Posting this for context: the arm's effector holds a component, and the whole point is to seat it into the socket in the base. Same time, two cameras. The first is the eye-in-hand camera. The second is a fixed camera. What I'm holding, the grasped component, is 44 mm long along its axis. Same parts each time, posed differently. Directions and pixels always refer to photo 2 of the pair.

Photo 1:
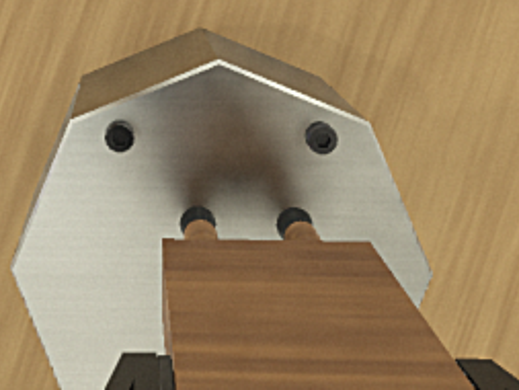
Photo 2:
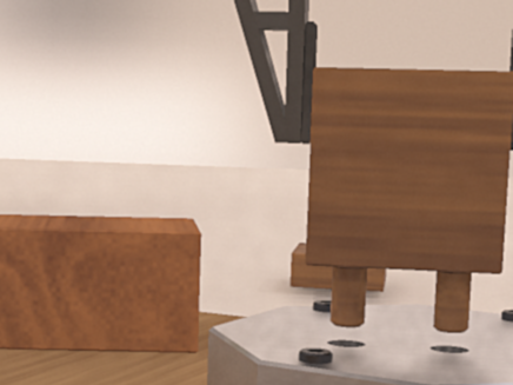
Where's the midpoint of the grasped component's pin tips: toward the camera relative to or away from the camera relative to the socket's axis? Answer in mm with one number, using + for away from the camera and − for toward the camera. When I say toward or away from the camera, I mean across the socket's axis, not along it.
0

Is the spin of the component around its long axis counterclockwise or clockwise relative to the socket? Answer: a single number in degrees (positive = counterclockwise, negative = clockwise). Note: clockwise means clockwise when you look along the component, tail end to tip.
0

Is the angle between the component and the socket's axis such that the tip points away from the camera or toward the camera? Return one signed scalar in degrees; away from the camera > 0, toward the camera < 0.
0

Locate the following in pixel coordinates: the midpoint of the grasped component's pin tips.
(398, 328)

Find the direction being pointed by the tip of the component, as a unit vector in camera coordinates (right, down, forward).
[-0.02, 0.99, 0.15]

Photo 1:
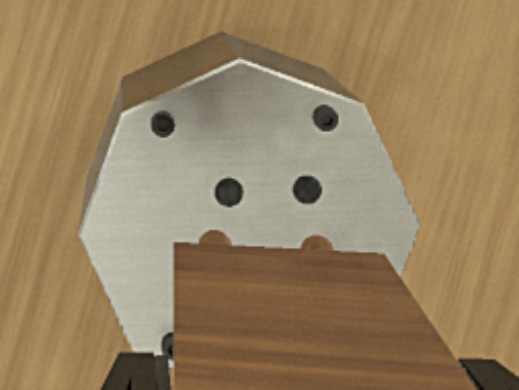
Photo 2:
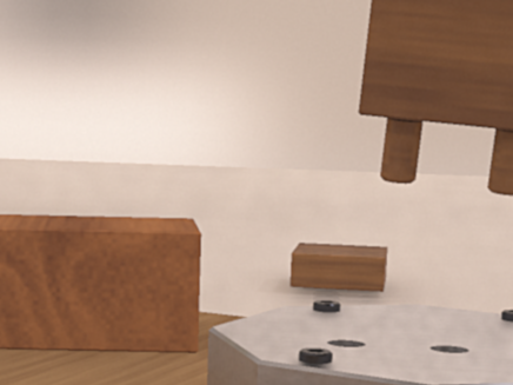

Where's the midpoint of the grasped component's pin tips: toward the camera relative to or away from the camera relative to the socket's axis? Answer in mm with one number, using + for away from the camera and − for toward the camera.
-4

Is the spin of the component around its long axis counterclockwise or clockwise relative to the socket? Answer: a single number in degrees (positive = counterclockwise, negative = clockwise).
-3

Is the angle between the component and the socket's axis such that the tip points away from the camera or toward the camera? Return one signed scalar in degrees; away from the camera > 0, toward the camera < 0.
4

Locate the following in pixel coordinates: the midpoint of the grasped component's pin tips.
(450, 187)

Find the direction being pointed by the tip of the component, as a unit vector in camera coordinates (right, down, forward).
[-0.08, 0.97, 0.23]
